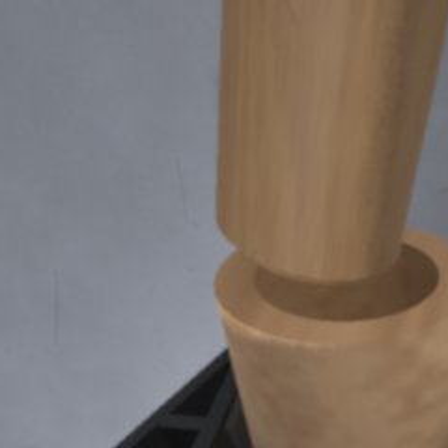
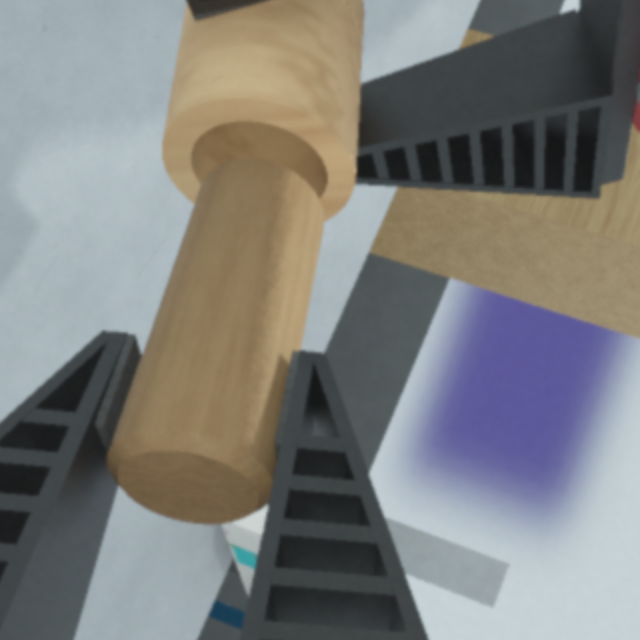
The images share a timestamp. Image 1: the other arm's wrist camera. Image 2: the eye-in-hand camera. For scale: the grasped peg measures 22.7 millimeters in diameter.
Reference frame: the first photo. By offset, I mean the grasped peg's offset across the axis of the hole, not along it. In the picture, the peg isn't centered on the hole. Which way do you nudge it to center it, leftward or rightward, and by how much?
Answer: Rightward, 4.4 mm

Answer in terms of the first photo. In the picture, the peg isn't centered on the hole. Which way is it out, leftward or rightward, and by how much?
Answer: Leftward, 4.4 mm

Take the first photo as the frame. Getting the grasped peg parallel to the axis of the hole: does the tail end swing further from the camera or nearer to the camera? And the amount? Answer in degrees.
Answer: Further, 4 deg

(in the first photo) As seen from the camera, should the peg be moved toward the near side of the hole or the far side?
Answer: near

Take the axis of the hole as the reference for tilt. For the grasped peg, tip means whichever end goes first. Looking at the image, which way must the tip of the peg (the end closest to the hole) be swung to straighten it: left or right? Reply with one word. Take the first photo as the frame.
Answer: right

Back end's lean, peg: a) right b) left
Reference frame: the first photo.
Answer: a
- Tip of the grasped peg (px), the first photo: (310,243)
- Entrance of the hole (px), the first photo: (349,274)
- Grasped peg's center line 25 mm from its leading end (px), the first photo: (335,37)
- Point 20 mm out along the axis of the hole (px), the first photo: (331,115)
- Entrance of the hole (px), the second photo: (260,172)
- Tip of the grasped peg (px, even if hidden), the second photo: (263,206)
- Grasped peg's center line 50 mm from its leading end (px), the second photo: (205,426)
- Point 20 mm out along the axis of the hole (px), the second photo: (249,267)
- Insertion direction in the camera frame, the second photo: [0.02, -0.93, 0.36]
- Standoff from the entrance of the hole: 3.6 mm
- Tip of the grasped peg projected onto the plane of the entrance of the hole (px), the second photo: (265,191)
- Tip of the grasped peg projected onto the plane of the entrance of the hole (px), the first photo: (313,268)

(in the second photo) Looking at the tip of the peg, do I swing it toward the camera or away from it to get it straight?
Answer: Toward

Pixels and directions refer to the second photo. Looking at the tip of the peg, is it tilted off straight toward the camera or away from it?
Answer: Away

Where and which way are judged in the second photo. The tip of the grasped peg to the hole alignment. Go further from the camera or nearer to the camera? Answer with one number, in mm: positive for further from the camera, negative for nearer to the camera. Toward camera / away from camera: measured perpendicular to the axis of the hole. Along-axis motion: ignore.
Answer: -4.8
